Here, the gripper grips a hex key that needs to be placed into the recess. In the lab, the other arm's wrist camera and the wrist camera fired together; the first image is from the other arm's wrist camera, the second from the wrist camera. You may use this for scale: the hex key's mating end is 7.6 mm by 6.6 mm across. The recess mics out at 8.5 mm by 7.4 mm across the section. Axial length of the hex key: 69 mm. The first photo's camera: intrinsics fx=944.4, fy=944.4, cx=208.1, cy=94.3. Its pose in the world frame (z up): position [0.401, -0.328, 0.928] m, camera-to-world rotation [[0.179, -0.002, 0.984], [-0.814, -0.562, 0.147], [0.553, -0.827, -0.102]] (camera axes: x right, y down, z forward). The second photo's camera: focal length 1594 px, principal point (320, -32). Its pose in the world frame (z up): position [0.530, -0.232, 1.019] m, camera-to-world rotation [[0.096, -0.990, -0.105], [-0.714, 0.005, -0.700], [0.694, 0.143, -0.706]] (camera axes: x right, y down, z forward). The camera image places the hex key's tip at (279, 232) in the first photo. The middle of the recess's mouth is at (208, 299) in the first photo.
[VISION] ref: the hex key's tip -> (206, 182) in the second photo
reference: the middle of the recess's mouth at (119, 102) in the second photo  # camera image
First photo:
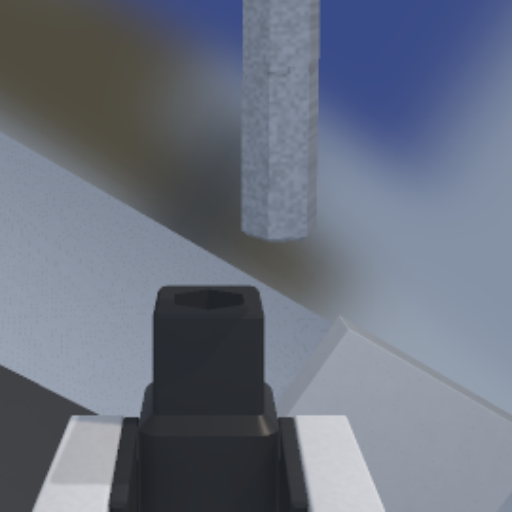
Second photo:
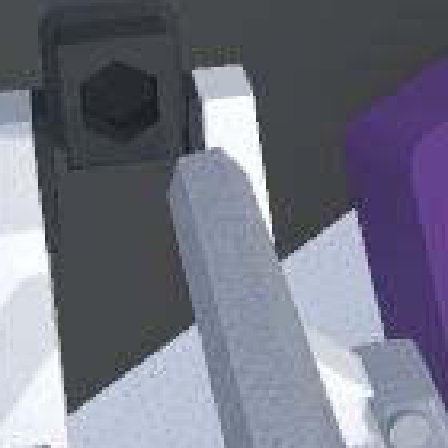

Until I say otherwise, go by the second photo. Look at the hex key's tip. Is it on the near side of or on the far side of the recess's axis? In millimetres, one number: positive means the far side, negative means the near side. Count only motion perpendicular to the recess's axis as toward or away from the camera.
8

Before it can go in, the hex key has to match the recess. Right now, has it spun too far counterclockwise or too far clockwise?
clockwise

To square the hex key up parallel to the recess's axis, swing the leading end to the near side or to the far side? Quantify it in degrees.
6° to the far side

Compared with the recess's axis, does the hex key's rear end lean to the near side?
No

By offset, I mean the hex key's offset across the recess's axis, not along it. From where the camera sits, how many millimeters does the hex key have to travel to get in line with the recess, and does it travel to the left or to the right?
6 mm, to the left

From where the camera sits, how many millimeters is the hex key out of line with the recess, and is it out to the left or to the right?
6 mm, to the right
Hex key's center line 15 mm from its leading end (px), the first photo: (280, 82)
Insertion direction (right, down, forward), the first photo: [0.00, 1.00, 0.04]
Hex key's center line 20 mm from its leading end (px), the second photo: (235, 278)
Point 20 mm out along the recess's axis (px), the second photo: (132, 160)
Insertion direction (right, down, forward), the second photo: [-0.18, -0.16, 0.97]
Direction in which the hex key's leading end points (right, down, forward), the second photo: [-0.18, -0.26, 0.95]
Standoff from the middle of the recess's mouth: 8 mm
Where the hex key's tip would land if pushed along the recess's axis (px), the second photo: (197, 157)
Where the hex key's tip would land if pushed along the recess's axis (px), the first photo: (278, 315)
